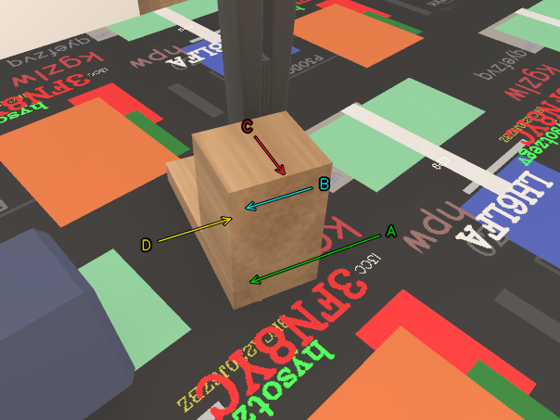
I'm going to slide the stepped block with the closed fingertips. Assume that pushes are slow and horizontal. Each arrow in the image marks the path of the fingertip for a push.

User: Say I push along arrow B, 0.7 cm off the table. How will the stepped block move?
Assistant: It slides, and turns counterclockwise by about 25° (seen from above).
